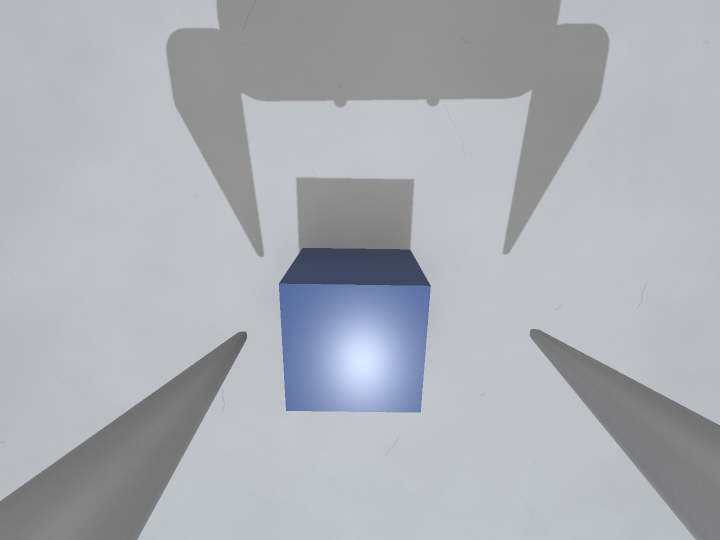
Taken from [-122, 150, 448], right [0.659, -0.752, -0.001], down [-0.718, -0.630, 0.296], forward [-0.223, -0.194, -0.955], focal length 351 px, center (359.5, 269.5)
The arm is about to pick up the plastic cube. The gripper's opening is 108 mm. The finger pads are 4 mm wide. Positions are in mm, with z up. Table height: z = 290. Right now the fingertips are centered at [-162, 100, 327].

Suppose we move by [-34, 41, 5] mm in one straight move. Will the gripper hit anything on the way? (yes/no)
yes

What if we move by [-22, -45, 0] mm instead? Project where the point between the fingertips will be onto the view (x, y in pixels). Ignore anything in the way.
[430, 432]

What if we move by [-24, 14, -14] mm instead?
[324, 336]
